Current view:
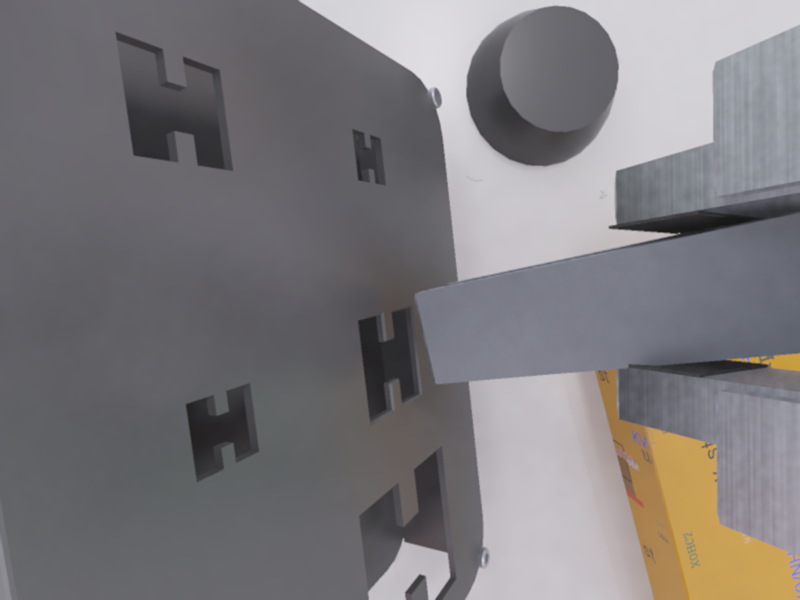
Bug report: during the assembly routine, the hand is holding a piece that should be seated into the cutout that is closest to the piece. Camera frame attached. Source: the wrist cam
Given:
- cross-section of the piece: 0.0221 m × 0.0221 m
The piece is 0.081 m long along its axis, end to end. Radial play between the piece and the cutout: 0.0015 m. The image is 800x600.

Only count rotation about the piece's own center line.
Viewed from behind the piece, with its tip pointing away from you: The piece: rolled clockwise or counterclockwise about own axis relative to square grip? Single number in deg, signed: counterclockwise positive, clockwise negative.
+8.4
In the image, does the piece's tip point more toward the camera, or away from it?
away
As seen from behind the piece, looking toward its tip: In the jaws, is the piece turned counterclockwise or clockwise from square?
counterclockwise
